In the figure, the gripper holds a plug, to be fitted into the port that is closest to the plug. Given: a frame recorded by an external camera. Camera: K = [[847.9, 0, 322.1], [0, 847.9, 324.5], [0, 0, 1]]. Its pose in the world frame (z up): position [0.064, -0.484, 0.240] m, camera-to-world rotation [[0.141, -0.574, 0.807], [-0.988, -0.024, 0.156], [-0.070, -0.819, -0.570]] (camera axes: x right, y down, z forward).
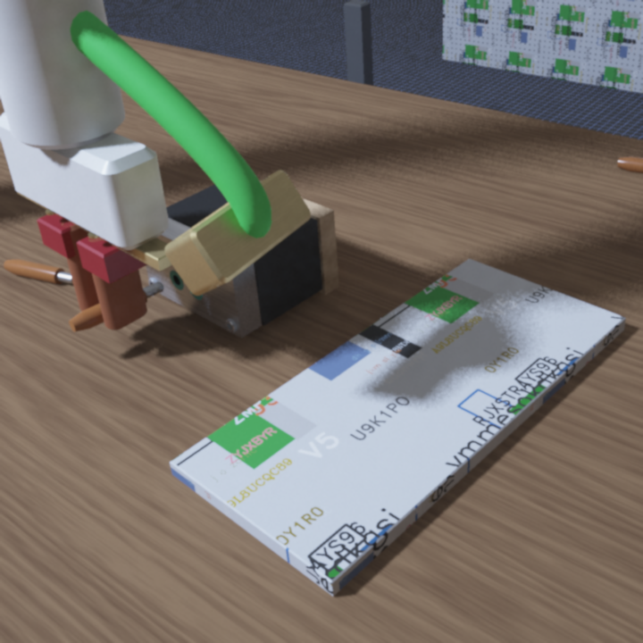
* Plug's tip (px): (161, 285)
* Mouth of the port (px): (176, 280)
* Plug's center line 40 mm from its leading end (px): (89, 318)
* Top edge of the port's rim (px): (173, 275)
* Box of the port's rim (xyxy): [173, 275, 180, 285]
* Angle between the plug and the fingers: 89°
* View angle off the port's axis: 62°
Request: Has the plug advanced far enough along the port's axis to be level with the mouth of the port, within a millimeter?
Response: No
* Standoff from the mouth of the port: 10 mm
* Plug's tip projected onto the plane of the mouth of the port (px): (177, 277)
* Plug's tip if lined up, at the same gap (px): (161, 288)
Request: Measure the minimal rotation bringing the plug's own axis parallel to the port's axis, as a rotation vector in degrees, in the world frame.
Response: [0, -1, 5]
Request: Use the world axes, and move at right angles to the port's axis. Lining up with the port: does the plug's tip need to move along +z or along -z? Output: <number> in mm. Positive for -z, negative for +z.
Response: 2
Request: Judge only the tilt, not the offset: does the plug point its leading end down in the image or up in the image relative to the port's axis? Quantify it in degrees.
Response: Down, 4°
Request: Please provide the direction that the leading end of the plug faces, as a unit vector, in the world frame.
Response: [0.76, -0.66, -0.01]
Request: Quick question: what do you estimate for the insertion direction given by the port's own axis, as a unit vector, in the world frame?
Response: [0.81, -0.58, 0.00]
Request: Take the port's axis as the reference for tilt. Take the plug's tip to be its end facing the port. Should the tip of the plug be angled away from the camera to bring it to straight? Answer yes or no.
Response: yes
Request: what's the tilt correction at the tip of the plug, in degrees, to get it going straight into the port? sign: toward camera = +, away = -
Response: -4°
